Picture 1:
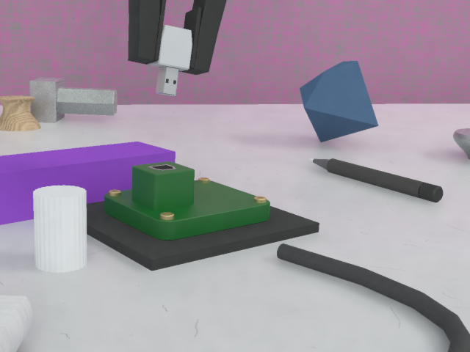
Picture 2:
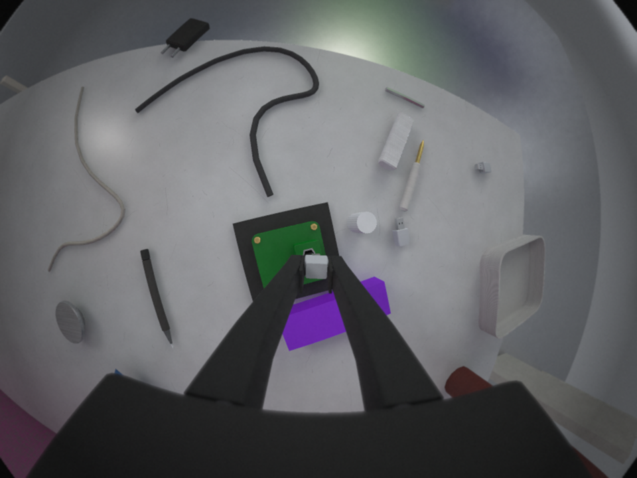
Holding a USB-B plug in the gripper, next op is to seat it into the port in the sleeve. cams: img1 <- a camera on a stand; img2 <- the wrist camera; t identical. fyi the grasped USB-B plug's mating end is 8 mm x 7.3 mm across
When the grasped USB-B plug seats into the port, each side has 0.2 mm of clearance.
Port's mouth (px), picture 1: [163, 167]
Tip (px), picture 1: [166, 94]
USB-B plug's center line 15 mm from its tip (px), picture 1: [170, 61]
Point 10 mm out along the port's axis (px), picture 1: [163, 146]
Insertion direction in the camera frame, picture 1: [-0.04, 0.97, 0.23]
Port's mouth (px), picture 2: [309, 254]
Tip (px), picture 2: [315, 258]
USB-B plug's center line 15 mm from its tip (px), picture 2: [316, 264]
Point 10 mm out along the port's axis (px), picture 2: [311, 256]
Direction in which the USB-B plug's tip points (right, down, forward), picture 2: [-0.03, -0.21, 0.98]
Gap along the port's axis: 33.5 mm
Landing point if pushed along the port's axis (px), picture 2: [308, 253]
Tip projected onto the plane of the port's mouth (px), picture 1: [165, 168]

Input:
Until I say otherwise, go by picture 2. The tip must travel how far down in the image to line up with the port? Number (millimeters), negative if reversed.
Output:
1.3

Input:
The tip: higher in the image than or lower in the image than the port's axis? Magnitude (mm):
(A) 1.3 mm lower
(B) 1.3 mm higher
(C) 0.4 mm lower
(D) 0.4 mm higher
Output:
B

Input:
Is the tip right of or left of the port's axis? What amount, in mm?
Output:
0.5 mm left

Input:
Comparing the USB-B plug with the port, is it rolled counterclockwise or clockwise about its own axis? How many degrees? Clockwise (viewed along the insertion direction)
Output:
15 degrees clockwise

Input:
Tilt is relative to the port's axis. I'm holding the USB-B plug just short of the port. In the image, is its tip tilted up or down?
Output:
Up

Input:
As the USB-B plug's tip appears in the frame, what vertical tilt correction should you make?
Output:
Tip tilted down

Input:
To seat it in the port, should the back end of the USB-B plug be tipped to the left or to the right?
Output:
right

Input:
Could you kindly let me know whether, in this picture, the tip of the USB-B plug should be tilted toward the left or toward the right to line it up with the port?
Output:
The tip should be tilted toward the left.

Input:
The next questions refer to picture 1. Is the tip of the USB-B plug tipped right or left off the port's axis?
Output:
Left
